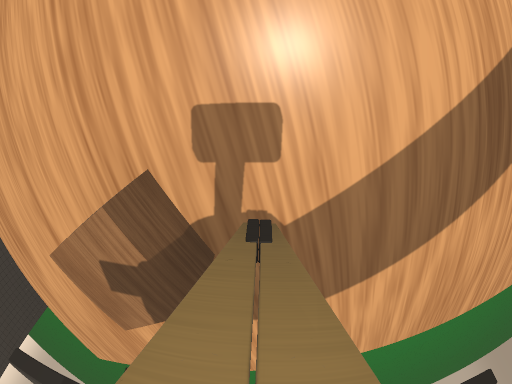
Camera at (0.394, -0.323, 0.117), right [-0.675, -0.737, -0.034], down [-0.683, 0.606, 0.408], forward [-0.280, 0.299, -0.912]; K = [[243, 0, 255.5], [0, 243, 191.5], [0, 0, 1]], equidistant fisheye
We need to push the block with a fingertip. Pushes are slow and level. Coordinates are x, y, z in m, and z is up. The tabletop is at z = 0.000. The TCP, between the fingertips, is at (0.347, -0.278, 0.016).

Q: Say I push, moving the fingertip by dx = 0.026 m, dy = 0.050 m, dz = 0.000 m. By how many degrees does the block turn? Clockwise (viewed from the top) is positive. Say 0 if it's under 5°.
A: 0

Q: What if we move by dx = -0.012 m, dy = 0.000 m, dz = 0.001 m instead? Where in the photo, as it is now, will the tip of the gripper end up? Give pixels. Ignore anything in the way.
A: (275, 245)
